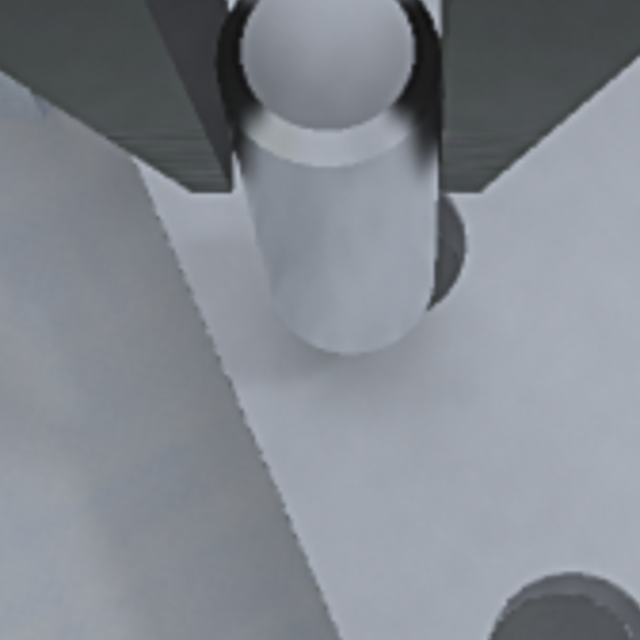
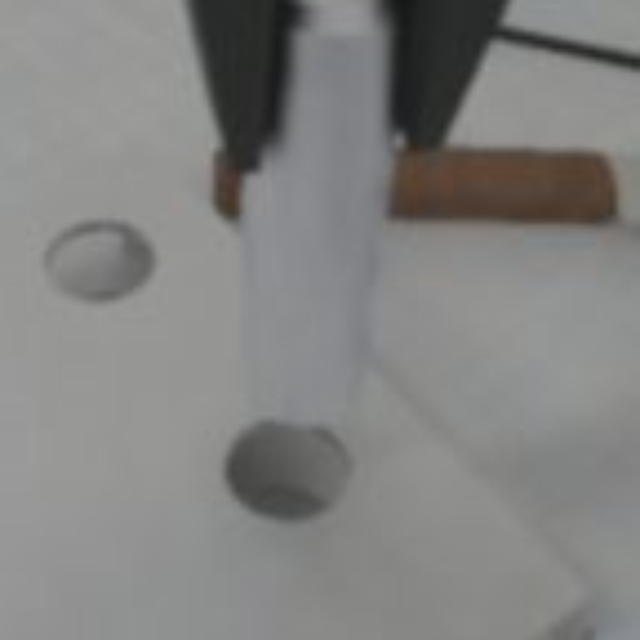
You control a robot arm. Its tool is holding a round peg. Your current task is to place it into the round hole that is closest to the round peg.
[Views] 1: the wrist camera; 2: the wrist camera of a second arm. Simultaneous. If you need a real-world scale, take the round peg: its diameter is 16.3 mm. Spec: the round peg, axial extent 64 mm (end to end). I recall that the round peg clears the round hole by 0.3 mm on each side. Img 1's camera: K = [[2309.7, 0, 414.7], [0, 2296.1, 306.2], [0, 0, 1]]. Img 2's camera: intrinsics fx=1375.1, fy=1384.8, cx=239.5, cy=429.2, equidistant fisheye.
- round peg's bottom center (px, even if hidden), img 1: (351, 277)
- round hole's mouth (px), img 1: (384, 243)
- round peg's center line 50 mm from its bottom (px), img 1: (334, 113)
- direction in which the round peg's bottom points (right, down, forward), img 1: [0.00, 0.24, 0.97]
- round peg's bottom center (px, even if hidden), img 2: (301, 386)
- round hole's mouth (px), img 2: (287, 467)
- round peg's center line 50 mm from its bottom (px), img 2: (324, 82)
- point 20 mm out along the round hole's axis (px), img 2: (293, 371)
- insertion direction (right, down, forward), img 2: [-0.01, 0.60, 0.80]
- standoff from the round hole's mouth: 9 mm
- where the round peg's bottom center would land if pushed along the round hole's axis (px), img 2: (298, 427)
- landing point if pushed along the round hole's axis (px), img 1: (354, 300)
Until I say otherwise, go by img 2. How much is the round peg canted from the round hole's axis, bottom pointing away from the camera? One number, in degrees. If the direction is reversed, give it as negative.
0.0
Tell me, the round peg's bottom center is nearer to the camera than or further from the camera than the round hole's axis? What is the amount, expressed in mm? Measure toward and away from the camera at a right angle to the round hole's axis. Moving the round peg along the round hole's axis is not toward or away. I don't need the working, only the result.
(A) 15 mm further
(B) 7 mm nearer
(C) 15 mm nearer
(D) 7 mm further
D
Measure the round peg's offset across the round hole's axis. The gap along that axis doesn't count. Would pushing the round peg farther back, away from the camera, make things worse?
Yes
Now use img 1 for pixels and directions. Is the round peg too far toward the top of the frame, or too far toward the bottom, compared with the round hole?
Too far toward the bottom
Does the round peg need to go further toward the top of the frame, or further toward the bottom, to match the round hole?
Further toward the top
